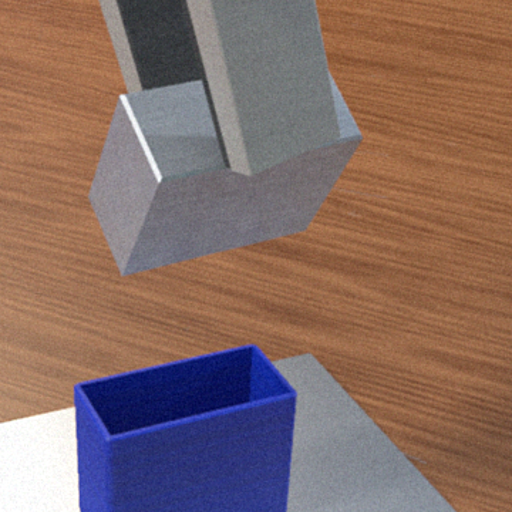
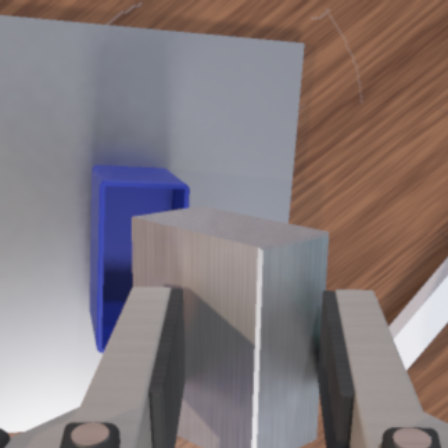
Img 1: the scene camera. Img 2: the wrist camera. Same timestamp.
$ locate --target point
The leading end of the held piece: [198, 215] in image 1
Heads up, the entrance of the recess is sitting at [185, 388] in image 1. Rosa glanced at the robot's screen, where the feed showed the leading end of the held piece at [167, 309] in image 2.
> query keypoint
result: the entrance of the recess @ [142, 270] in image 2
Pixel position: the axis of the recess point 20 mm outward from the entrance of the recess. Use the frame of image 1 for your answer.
[187, 311]
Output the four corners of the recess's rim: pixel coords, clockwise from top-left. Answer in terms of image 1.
[79, 385], [252, 346], [291, 392], [110, 436]
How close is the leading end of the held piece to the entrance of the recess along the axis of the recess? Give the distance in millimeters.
42.2 mm
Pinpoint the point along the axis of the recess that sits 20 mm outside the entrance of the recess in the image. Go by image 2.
[152, 290]
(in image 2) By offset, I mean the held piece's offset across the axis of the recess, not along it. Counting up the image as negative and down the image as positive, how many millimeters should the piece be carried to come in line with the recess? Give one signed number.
+1.8 mm
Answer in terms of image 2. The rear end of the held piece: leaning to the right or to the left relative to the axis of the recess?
Right
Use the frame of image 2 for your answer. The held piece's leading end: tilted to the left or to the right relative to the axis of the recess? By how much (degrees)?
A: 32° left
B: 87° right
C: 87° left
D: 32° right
A
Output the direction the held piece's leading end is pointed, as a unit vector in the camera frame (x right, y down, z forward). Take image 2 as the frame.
[-0.72, -0.24, 0.65]
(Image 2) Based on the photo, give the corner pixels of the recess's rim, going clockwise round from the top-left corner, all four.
[105, 185], [185, 189], [176, 348], [101, 349]
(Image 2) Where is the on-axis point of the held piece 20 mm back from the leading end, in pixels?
[237, 334]
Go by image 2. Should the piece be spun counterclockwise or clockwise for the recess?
Clockwise
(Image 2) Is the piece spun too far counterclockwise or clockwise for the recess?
Counterclockwise
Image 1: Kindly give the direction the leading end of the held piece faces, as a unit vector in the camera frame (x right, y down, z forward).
[-0.26, 0.41, 0.88]
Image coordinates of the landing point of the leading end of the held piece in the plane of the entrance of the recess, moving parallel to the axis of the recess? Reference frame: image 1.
[193, 387]
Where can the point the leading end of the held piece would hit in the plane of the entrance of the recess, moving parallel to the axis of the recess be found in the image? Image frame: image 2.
[143, 263]
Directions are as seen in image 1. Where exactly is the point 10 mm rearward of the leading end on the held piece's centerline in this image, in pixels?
[211, 188]
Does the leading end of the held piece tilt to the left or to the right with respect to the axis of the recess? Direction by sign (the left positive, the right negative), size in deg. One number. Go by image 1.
13
